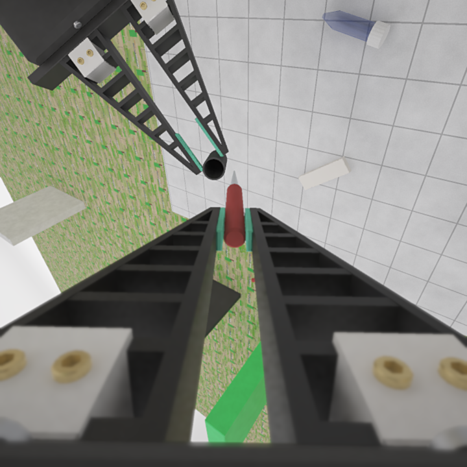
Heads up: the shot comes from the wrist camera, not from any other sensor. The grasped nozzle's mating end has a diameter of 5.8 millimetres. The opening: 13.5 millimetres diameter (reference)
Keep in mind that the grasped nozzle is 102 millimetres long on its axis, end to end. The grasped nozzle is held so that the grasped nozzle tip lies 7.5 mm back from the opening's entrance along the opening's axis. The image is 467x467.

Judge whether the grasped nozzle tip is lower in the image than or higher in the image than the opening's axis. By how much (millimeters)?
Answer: lower, 0.3 mm
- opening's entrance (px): (213, 168)
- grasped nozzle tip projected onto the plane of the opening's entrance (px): (234, 169)
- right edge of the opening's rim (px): (223, 169)
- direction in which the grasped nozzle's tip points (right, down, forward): [0.00, -0.41, 0.91]
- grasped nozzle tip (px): (234, 171)
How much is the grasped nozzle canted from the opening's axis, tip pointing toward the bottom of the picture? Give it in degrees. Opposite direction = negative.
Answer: -4
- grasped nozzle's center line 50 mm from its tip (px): (234, 194)
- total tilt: 4 degrees
